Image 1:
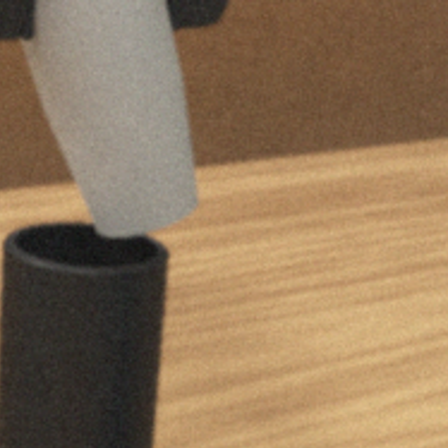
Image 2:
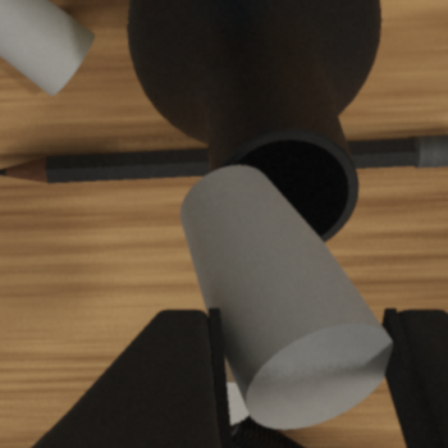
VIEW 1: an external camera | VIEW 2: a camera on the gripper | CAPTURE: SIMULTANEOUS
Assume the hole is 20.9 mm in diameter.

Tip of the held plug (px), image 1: (147, 215)
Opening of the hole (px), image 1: (86, 245)
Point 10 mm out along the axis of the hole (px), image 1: (91, 177)
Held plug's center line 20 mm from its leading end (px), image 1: (110, 83)
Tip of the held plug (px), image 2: (225, 204)
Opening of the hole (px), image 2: (285, 196)
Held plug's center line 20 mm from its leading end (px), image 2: (272, 289)
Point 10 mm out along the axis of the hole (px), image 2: (291, 229)
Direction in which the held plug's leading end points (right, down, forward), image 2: [-0.29, -0.70, 0.66]
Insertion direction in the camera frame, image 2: [0.02, -0.61, 0.79]
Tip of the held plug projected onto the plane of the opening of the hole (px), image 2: (224, 193)
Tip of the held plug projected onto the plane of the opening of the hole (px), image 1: (145, 239)
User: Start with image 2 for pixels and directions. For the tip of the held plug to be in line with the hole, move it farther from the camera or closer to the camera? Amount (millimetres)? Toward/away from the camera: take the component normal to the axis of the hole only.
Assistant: 2.4 mm farther
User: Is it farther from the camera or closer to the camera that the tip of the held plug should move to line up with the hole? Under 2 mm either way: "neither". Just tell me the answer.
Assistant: Farther
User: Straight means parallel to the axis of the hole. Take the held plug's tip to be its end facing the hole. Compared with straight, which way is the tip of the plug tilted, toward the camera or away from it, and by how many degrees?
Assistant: Toward the camera, 12°
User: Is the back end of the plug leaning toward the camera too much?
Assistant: No
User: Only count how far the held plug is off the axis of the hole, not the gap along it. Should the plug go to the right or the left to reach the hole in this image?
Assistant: The right
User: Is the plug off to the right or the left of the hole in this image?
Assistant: The left
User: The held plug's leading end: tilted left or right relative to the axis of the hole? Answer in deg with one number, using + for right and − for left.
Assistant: -16
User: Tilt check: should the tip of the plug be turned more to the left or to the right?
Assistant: right
